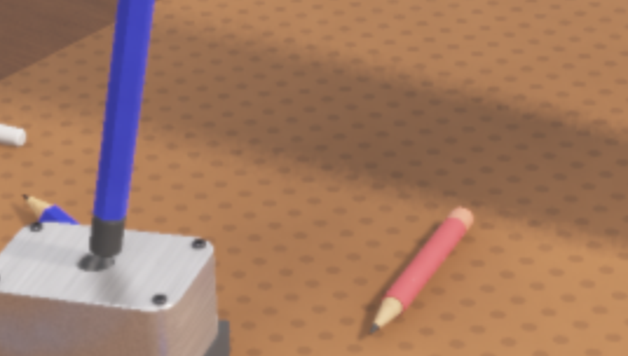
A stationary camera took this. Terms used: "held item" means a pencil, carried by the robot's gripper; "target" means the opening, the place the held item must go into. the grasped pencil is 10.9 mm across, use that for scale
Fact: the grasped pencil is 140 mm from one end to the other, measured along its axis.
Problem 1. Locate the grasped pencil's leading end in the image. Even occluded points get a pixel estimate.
(104, 250)
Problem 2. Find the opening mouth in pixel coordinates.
(95, 261)
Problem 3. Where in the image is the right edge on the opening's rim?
(114, 259)
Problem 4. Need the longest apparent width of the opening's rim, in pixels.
37
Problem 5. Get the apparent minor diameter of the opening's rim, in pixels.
18
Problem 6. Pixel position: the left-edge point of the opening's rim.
(77, 263)
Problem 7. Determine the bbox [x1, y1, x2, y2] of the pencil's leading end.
[91, 244, 118, 257]
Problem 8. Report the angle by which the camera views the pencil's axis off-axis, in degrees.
59.9
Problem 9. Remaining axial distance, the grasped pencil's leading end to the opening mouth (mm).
4.7 mm
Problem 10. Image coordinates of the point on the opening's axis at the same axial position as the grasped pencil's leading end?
(94, 249)
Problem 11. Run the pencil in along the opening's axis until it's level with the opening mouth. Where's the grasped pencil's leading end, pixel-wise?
(106, 263)
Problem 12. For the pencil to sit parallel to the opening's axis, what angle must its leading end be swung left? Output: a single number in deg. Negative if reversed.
-11.0
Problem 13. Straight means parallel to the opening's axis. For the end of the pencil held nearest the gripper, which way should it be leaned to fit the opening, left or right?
left
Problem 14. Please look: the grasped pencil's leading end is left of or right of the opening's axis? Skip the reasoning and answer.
Right
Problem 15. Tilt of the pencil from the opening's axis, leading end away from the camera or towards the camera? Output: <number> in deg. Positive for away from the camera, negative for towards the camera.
1.3
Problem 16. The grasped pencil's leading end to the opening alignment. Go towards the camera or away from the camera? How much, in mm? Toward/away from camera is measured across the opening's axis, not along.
2.0 mm away
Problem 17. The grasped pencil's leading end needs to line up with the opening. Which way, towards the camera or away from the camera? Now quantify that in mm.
2.0 mm away
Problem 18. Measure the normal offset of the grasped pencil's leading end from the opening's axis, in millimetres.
3.9
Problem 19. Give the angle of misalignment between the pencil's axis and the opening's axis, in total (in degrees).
11.0
